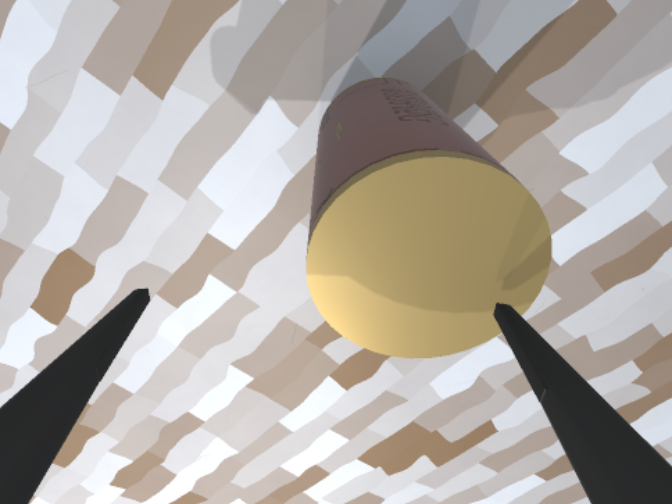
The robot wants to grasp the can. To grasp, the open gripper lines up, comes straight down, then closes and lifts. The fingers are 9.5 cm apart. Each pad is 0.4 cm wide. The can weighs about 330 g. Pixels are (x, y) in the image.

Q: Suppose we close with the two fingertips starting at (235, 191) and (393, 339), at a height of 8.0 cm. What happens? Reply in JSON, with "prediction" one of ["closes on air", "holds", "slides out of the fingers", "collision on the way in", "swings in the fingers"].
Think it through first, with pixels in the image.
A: Way in: clear.
Between the pads: nothing. They close 0.7 cm to the side of it.
Answer: {"prediction": "closes on air"}
